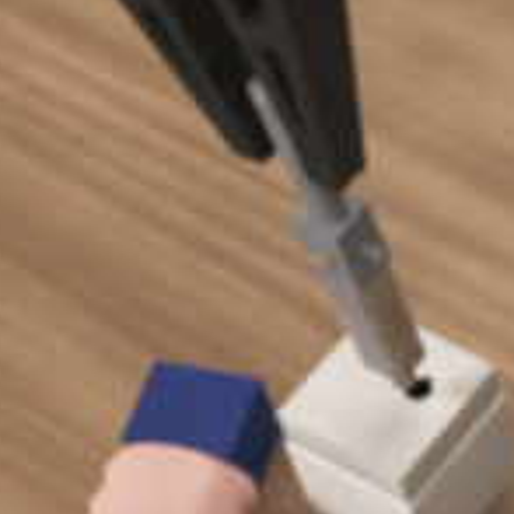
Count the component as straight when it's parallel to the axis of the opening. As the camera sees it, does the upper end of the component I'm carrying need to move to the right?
Yes
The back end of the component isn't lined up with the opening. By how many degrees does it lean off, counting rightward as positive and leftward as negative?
-6°
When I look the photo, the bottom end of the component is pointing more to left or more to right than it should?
right
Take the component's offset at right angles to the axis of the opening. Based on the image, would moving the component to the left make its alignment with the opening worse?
Yes
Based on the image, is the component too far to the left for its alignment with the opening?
Yes
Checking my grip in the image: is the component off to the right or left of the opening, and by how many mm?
Left, 1.6 mm
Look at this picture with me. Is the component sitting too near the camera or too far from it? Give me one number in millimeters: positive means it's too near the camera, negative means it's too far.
+1.4 mm
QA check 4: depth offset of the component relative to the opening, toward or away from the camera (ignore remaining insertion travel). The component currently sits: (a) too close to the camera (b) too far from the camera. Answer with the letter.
a
